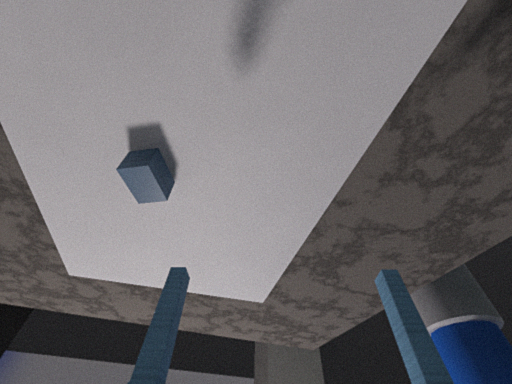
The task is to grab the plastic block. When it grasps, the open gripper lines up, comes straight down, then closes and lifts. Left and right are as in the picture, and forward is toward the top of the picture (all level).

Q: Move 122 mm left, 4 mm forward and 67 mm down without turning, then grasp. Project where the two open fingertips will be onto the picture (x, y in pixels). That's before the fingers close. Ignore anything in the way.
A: (28, 175) and (159, 175)

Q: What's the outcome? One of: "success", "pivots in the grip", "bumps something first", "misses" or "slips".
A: bumps something first
